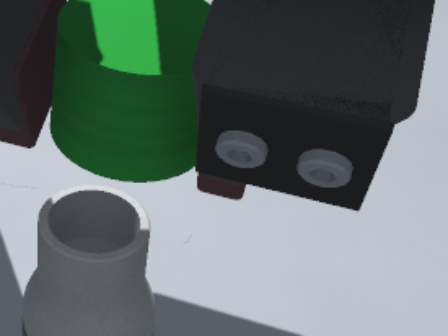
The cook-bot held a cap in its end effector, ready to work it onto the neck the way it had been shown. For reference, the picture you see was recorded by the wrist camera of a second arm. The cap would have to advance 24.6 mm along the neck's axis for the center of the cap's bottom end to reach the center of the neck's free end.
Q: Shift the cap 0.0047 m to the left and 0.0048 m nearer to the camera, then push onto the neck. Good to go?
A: Not yet. That move goes the wrong way. Tilt the cap's top 3° to the left, pivoting on its lower end. Shift the cap 0.0047 m to the left and 0.0048 m further from the camera. Then push it straight on.
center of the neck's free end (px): (93, 220)
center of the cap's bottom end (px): (128, 130)
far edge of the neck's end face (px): (97, 185)
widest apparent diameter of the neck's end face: 108 px
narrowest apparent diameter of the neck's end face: 73 px
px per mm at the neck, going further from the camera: 3.8
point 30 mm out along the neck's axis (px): (102, 83)
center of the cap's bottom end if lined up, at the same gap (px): (100, 111)
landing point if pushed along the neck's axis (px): (118, 241)
